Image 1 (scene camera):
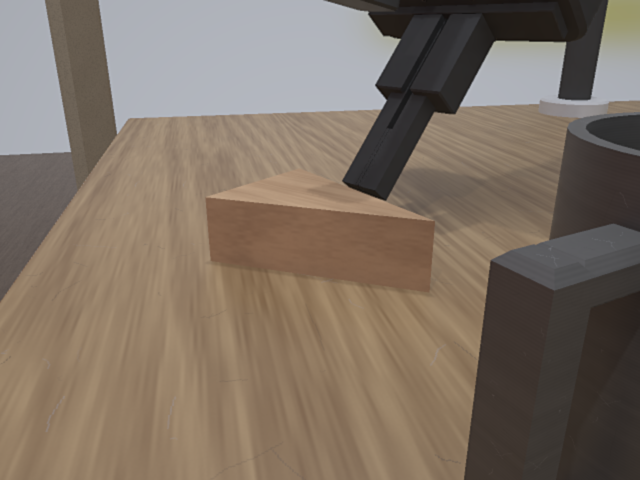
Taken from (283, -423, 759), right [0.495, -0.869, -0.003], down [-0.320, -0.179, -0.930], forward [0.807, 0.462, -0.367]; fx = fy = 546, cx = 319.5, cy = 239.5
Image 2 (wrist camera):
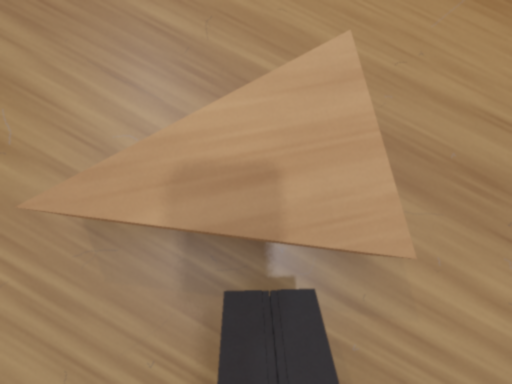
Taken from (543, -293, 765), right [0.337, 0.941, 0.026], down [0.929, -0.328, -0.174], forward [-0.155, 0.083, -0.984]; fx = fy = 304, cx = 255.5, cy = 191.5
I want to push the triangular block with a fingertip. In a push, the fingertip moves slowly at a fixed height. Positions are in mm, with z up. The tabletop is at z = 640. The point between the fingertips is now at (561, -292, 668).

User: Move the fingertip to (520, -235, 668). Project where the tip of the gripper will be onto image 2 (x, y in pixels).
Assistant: (384, 124)

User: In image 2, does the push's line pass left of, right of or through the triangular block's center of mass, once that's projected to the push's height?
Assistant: Right of it

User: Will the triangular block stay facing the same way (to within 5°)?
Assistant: No

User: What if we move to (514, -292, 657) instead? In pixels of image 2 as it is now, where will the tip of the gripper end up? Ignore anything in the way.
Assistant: (222, 170)
